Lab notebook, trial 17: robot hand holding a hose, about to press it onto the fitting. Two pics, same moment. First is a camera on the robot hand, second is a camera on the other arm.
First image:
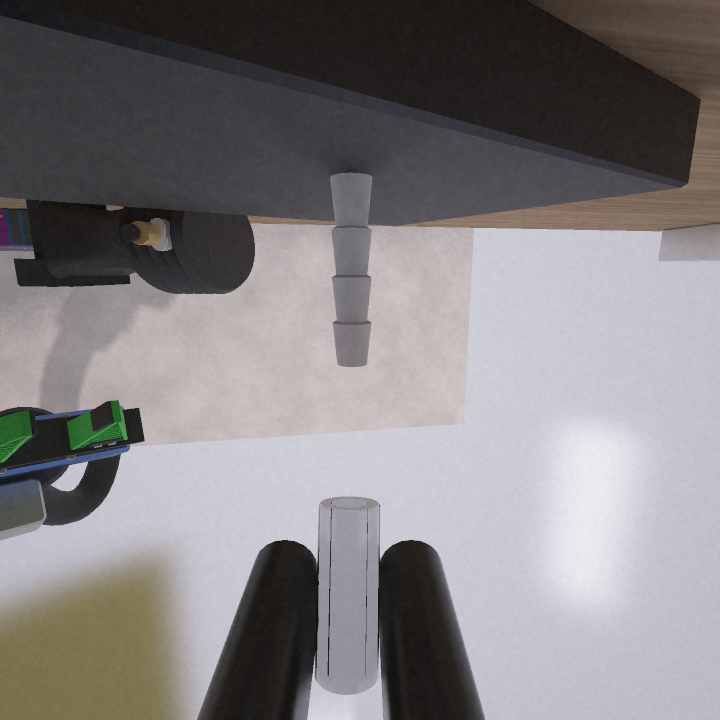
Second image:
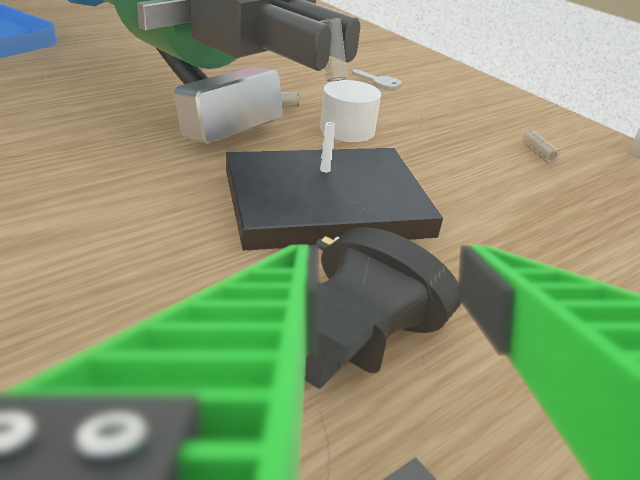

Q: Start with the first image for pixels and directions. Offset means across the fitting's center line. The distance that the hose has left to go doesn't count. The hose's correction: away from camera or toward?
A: Toward the camera.
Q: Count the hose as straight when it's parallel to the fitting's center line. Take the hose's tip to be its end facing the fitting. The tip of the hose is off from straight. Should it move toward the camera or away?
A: toward
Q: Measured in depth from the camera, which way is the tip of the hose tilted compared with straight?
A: Away from the camera
